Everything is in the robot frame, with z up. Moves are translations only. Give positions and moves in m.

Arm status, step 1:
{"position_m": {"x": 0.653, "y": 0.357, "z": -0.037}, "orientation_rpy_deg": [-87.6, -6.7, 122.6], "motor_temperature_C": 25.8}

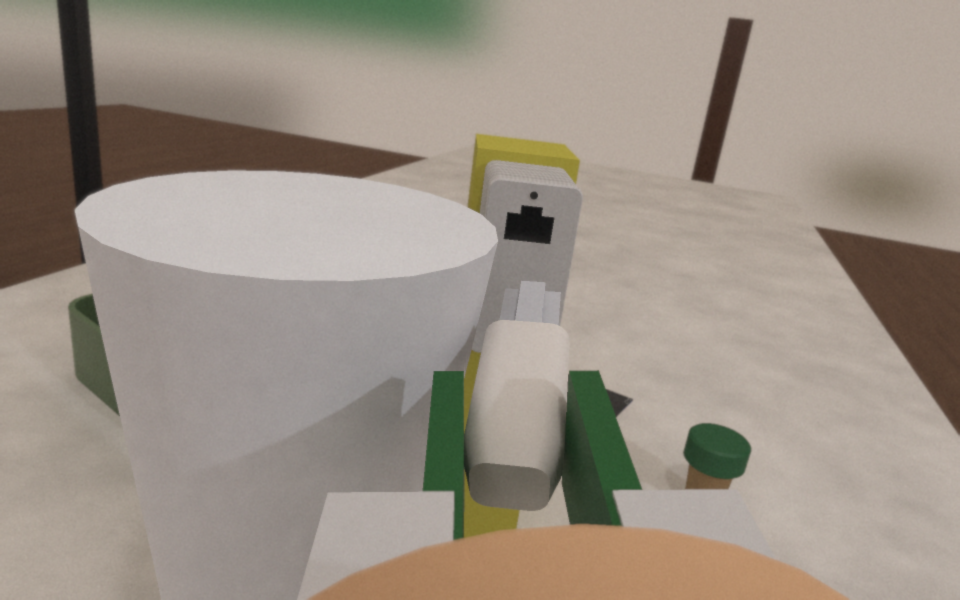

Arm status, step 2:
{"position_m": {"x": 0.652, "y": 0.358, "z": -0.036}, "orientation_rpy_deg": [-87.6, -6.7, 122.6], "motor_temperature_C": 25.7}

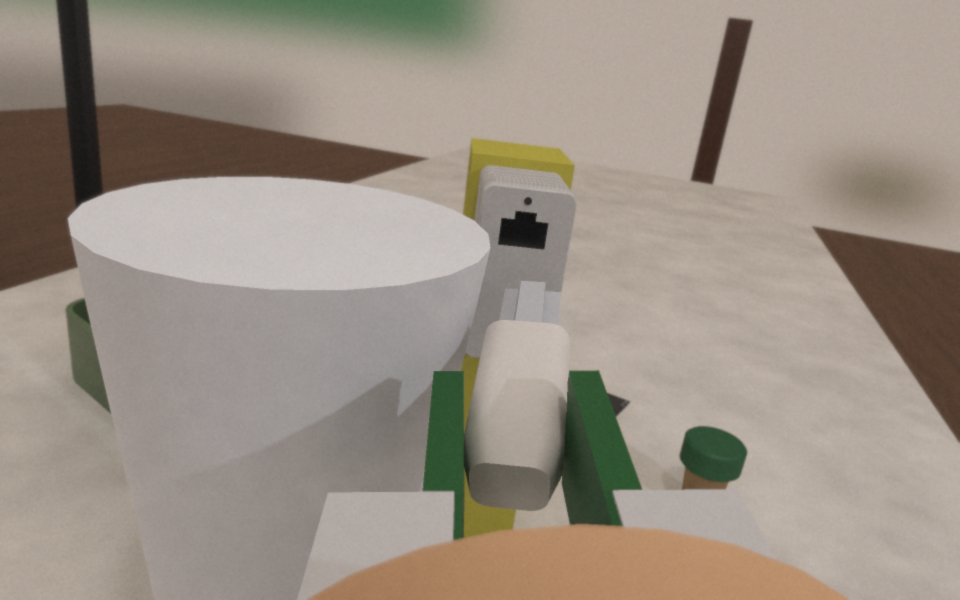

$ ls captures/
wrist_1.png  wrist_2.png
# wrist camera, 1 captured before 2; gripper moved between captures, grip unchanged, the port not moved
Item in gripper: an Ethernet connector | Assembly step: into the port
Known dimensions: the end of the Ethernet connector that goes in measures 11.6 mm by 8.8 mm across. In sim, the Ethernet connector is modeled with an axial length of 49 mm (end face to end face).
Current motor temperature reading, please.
25.7 C
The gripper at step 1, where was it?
{"x": 0.653, "y": 0.357, "z": -0.037}
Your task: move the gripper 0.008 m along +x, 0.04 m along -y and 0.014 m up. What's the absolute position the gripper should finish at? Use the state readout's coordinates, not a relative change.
{"x": 0.660, "y": 0.318, "z": -0.022}
